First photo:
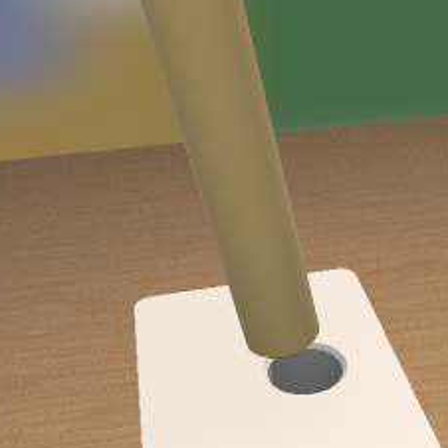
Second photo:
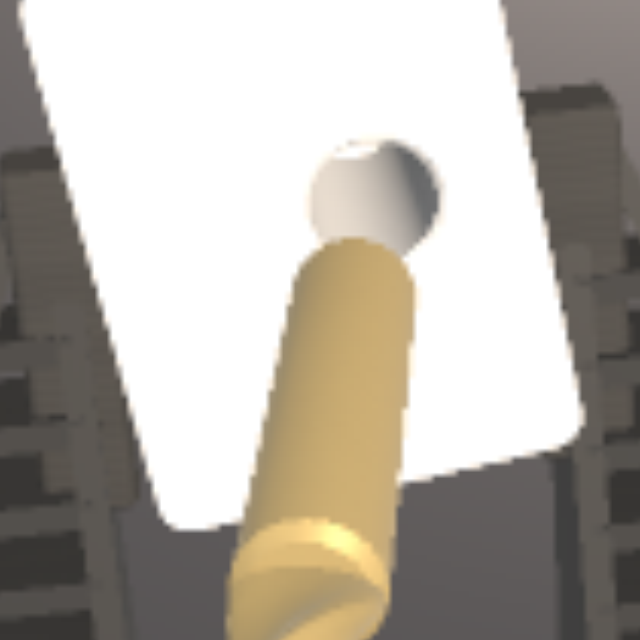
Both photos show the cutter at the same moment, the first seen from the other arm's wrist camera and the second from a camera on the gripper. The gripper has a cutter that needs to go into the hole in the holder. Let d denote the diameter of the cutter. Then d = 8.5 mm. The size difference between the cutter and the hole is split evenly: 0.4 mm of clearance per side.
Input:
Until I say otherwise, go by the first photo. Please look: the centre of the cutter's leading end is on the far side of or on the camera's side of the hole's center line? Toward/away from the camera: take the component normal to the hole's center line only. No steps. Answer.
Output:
camera's side

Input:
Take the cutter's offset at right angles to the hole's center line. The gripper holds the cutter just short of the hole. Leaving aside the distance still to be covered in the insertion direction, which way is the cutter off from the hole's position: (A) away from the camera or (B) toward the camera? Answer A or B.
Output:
B

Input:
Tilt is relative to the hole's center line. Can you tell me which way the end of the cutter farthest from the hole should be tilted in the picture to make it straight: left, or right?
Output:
Right

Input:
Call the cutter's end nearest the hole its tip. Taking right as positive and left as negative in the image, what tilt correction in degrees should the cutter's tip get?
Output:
-9°
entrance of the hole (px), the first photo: [304, 367]
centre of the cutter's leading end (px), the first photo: [284, 339]
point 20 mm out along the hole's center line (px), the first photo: [296, 220]
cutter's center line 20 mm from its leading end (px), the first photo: [240, 181]
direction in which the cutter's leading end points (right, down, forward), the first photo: [0.22, 0.77, 0.60]
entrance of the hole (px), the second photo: [373, 207]
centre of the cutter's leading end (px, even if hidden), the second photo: [354, 291]
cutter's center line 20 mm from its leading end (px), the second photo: [334, 420]
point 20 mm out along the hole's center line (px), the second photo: [406, 319]
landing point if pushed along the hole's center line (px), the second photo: [345, 254]
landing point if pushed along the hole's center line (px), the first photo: [287, 385]
